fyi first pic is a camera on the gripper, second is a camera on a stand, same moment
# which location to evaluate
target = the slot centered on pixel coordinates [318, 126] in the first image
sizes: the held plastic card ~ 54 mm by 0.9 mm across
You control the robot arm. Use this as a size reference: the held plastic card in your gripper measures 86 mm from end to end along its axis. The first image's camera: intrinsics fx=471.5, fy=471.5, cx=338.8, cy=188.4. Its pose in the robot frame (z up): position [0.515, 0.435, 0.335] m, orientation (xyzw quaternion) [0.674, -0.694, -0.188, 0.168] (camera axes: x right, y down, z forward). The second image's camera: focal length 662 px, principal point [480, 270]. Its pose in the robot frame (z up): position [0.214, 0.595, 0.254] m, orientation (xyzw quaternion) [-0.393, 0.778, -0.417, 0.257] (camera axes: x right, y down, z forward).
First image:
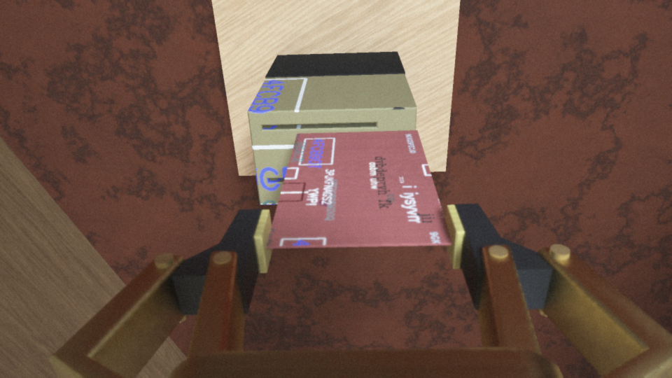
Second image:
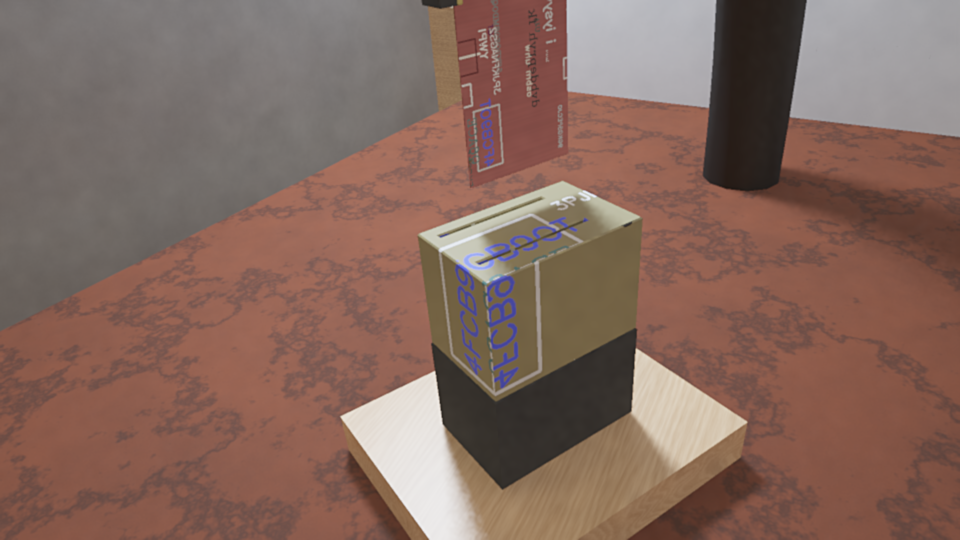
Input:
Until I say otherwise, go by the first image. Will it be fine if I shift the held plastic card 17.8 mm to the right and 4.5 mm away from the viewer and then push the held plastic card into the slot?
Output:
Not yet. That move goes the wrong way. Move the held plastic card 17.8 mm to the left and 4.5 mm away from the viewer. Then guide it straight in.

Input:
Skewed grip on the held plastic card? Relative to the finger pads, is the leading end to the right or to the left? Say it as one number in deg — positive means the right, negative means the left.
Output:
0

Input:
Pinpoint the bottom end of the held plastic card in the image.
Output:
[356, 132]

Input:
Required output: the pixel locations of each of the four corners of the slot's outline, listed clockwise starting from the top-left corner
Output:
[262, 126], [375, 123], [375, 127], [262, 130]

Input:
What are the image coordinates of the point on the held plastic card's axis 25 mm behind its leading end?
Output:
[357, 156]

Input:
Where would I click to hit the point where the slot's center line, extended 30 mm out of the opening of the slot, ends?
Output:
[314, 152]

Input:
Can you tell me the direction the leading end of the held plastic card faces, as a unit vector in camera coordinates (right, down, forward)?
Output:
[0.03, -0.49, 0.87]

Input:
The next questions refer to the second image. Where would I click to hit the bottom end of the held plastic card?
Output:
[521, 170]

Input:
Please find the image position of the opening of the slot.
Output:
[493, 216]

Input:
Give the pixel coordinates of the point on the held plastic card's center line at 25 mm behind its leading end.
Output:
[518, 115]

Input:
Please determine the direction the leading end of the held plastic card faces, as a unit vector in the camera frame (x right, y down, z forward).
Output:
[0.08, 0.85, 0.52]

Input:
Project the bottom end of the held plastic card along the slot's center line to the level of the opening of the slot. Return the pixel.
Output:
[522, 201]

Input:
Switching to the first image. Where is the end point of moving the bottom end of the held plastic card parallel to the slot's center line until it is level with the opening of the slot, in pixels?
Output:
[356, 120]

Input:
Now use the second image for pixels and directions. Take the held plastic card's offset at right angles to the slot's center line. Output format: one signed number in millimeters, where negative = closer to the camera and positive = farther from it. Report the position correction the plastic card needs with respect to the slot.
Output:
-12.7
